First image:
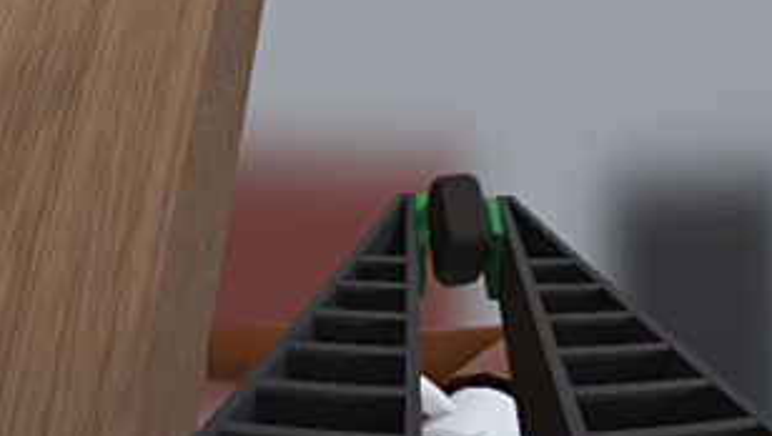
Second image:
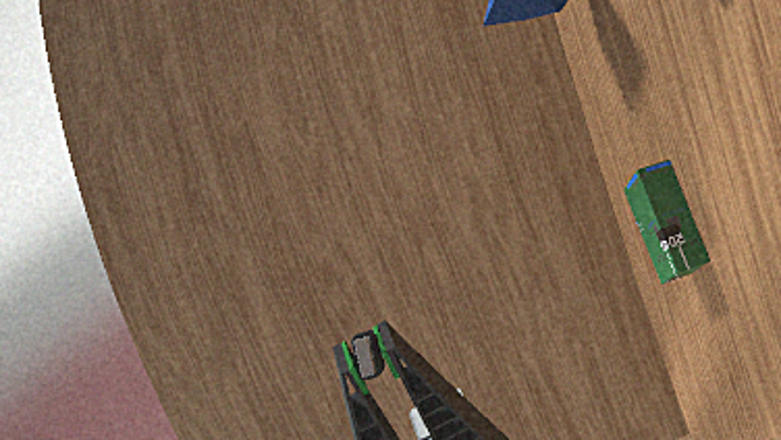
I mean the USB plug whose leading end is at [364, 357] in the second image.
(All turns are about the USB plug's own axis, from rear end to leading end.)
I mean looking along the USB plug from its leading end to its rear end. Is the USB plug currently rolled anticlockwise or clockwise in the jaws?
clockwise
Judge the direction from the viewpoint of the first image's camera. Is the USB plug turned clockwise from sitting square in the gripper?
no
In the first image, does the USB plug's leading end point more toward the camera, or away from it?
away
